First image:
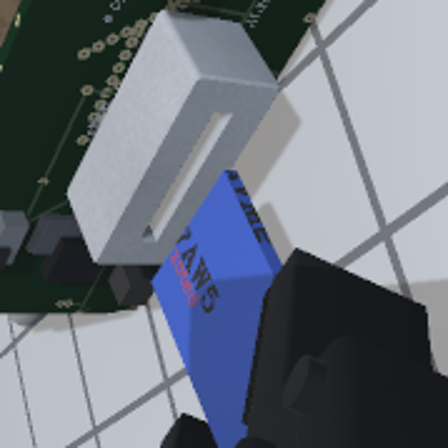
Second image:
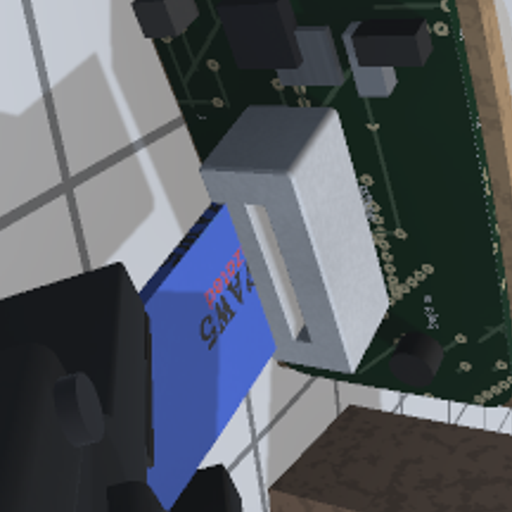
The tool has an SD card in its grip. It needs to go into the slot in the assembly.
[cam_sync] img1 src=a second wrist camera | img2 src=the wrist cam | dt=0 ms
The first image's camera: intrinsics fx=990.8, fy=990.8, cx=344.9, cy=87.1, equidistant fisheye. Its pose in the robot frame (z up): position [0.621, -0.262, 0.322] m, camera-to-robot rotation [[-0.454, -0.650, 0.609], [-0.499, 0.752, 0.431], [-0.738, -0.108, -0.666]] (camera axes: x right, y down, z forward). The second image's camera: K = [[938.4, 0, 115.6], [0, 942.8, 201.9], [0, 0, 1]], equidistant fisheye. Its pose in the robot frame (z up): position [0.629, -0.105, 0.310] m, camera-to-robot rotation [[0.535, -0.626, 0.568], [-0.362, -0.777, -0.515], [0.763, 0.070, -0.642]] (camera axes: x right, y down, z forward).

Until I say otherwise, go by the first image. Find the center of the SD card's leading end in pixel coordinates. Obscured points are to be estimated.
[191, 228]

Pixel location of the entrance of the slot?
[183, 180]

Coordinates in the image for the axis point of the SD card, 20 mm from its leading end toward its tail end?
[244, 348]

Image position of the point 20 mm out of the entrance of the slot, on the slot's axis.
[241, 292]

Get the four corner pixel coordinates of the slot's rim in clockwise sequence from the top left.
[214, 113], [230, 115], [156, 240], [141, 239]

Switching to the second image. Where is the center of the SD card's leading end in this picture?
[246, 278]

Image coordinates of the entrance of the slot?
[280, 277]

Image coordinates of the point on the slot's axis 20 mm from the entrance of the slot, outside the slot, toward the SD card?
[208, 388]

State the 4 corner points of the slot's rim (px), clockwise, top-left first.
[246, 205], [263, 206], [310, 342], [294, 339]

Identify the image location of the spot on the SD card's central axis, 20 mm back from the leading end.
[167, 388]

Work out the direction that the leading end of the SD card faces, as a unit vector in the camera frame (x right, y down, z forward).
[0.54, -0.59, 0.60]

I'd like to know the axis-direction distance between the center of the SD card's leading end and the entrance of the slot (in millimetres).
4.9 mm

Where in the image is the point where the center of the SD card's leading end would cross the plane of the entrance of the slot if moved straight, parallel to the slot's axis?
[263, 252]

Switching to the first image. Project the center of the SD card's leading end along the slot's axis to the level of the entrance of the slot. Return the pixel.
[178, 202]

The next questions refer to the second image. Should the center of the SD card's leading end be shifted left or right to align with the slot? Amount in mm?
Right, 3.7 mm

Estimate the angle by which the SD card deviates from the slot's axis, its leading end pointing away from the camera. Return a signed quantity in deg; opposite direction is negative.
3

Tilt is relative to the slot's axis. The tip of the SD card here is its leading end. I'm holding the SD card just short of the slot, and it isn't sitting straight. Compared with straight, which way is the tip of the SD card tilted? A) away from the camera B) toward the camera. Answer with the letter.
A

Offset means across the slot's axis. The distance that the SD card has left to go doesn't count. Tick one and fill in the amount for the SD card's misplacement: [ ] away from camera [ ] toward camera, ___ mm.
Toward camera, 2.5 mm

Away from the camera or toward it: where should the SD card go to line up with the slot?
Away from it
